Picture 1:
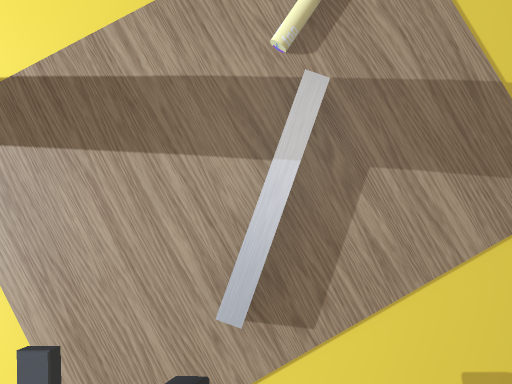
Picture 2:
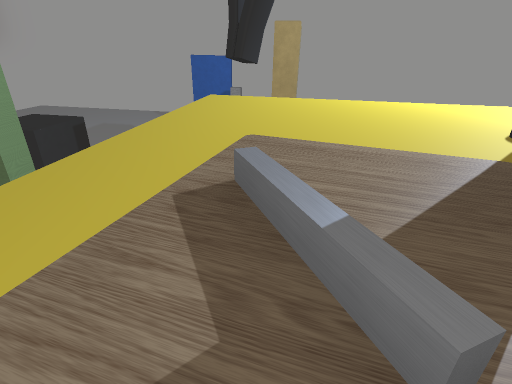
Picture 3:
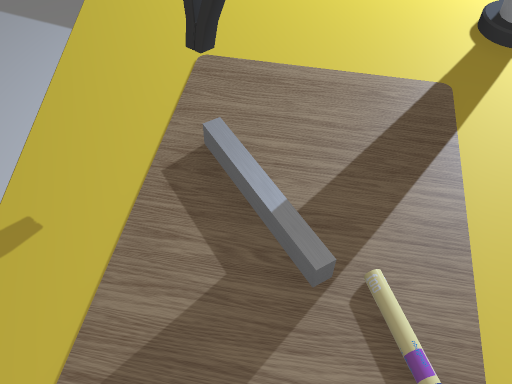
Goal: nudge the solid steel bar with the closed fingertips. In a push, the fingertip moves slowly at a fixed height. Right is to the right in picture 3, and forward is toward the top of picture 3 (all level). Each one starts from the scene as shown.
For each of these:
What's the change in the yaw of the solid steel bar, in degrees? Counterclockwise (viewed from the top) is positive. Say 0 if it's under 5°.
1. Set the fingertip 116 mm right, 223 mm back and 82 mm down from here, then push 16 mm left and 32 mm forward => 0
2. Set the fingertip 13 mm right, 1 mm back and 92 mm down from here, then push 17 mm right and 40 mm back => 0
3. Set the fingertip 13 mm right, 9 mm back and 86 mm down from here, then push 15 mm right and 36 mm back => 0
